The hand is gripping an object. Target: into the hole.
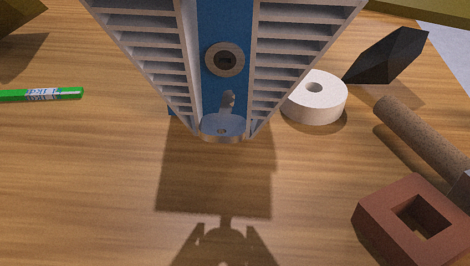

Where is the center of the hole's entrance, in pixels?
(224, 60)

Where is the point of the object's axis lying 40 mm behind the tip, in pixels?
(222, 130)

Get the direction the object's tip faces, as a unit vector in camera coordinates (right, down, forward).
[0.07, -0.50, 0.86]

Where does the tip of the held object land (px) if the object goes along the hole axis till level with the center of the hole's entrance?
(231, 77)

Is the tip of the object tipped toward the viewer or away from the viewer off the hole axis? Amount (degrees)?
Away, 13 degrees

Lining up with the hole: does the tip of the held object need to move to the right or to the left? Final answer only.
Left

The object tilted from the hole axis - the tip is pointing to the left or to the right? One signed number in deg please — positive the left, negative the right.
-2

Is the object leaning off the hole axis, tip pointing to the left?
No

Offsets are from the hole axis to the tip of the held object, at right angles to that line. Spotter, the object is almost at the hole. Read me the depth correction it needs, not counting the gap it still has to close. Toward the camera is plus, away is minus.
+9.9 mm

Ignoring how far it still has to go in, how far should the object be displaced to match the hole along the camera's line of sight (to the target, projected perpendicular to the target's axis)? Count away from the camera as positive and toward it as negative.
-9.9 mm
